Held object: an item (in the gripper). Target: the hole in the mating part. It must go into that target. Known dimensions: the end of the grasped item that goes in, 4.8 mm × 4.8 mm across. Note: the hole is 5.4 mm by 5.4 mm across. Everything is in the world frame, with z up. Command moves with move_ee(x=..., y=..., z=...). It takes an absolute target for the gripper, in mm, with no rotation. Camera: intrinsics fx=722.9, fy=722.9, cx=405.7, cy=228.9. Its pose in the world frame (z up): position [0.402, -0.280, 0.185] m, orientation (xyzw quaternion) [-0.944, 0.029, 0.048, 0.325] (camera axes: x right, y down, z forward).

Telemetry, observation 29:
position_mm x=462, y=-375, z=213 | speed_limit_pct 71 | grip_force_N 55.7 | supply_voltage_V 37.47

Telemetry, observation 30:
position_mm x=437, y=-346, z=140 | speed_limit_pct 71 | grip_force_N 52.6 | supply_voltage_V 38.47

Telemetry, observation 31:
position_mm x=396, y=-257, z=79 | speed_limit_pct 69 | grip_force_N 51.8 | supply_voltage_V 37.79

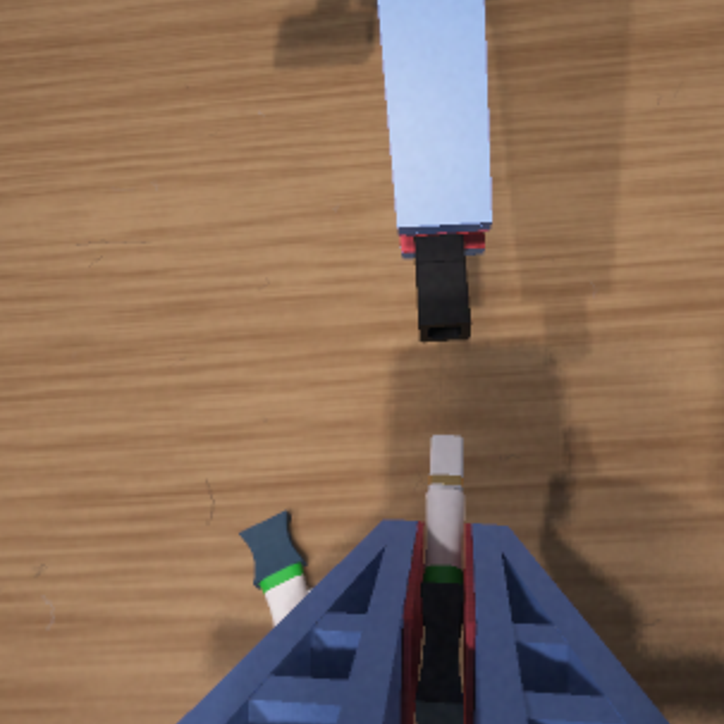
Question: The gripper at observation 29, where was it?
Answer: x=462, y=-375, z=213
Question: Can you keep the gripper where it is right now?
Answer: move_ee(x=396, y=-257, z=79)
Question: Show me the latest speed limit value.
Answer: 69%
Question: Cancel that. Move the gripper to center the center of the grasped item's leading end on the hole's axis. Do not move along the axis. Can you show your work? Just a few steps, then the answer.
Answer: Now at x=396, y=-257, z=79
Move by x=1, y=0, z=-1
x: 396 + 1 = 397
y: -257 + 0 = -257
z: 79 - 1 = 78
Answer: move_ee(x=397, y=-257, z=78)
